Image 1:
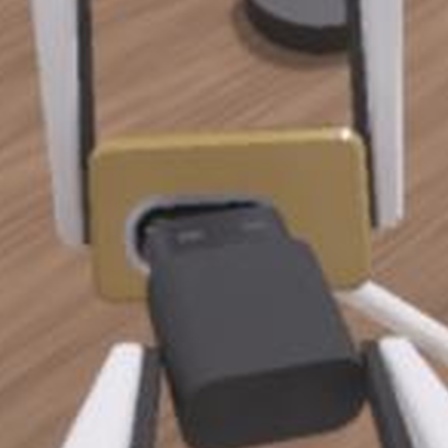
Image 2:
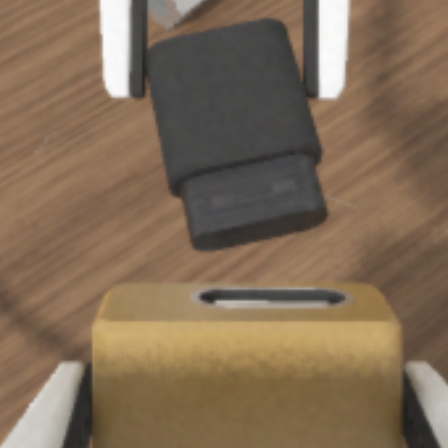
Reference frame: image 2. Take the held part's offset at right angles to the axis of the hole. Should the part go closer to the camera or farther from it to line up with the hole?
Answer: Farther
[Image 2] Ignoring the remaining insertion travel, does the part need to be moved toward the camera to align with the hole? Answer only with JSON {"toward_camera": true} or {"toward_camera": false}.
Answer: {"toward_camera": false}
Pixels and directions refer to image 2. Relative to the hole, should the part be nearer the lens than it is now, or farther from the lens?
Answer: Farther
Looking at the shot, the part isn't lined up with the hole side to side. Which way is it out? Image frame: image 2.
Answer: Left
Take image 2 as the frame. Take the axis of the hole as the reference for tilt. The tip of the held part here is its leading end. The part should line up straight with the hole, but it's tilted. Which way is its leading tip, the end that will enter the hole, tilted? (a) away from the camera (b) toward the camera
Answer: b
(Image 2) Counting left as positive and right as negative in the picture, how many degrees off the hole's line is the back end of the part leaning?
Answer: 13°
